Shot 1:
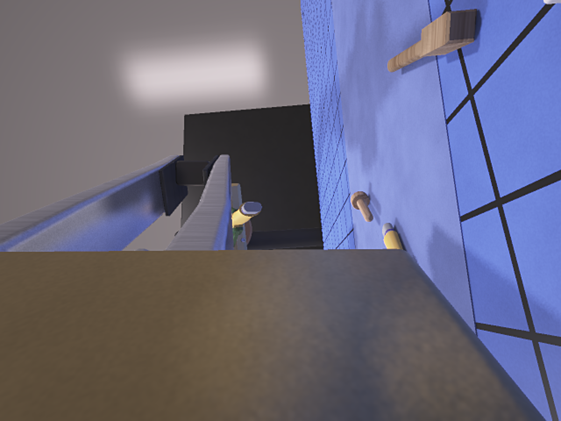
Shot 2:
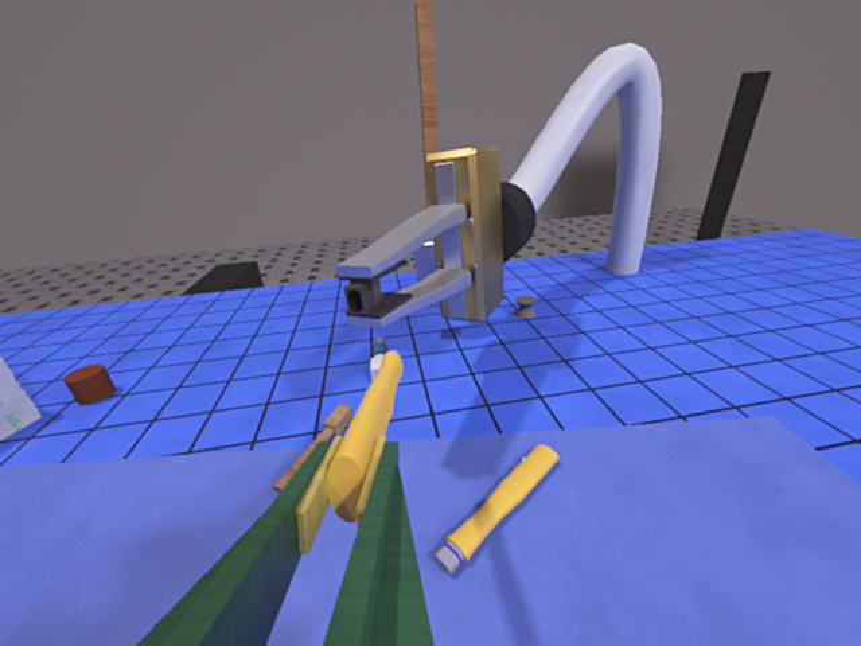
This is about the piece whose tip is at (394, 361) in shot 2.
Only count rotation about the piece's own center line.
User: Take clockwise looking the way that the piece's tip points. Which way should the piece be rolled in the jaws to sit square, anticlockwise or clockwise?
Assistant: Clockwise
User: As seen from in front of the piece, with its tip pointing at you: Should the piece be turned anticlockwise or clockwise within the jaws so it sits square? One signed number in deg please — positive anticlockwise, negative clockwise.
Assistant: +5.5
